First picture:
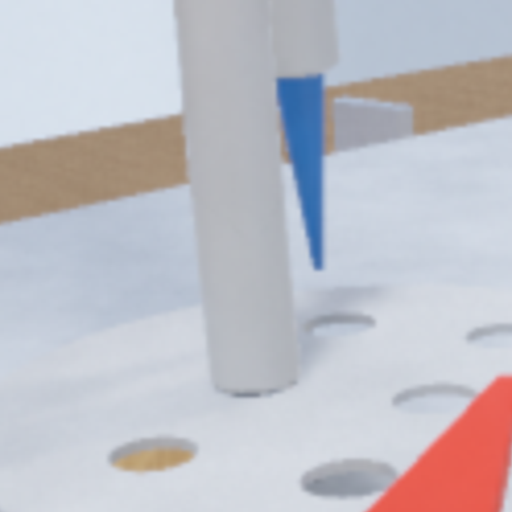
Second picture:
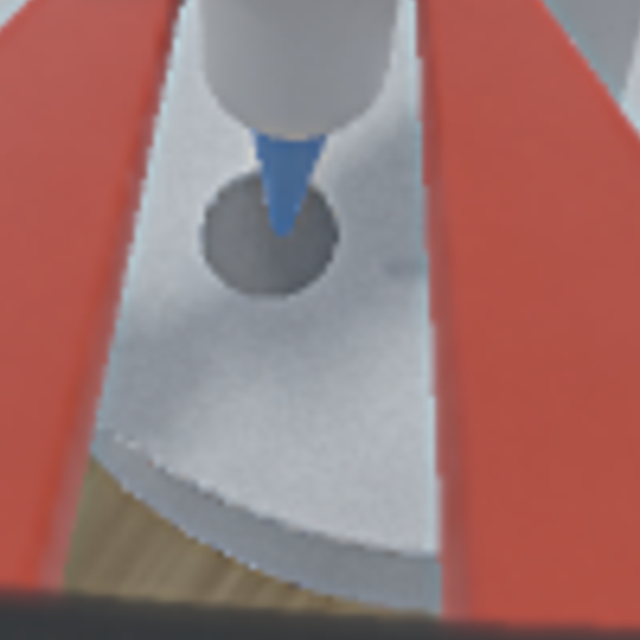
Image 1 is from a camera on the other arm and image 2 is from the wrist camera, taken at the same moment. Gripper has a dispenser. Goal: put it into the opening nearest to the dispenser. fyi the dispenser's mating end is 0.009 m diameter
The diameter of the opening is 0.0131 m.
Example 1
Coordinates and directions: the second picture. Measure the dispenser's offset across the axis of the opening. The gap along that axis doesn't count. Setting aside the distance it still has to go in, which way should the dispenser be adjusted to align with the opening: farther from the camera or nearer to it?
Farther
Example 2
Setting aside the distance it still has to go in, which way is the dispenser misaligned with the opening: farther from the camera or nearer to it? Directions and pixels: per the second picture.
Nearer
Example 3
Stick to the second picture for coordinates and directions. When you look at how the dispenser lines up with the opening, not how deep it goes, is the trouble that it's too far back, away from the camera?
No
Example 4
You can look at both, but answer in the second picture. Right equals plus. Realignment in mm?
-1.3 mm
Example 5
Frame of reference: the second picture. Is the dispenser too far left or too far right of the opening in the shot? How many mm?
Right, 1.3 mm
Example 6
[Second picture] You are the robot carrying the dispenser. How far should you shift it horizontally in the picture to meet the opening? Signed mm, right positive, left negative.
-1.3 mm
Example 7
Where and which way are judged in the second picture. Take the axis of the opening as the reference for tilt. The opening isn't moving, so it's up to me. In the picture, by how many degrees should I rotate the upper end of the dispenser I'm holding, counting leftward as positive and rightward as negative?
4°
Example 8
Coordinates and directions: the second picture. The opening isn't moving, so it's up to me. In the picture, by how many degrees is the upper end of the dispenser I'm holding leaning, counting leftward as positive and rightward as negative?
-4°
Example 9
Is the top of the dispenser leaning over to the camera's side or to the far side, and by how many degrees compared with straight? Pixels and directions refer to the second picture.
To the far side, 3 degrees.
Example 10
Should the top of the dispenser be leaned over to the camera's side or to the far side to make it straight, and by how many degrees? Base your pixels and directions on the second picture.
To the camera's side, 3 degrees.
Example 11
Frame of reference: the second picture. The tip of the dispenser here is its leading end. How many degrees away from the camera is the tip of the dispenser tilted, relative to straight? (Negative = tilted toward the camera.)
-3°
